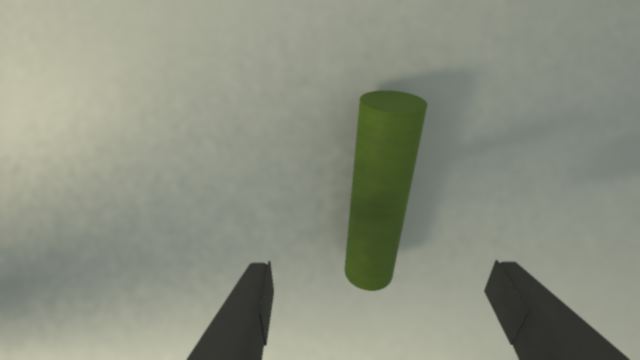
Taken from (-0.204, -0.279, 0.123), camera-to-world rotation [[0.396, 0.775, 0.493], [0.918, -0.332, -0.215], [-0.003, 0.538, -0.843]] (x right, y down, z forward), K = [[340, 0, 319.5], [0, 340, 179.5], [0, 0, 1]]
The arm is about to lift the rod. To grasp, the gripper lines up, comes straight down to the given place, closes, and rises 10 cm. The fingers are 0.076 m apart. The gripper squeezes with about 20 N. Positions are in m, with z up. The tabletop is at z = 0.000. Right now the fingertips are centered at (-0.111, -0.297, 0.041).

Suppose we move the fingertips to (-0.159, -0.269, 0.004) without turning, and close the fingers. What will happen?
It's held firmly, and lifts cleanly.

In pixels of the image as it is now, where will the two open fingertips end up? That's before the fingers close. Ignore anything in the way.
(290, 89) and (505, 87)

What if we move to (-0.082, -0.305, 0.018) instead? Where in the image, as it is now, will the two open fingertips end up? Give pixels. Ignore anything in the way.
(291, 283) and (458, 282)
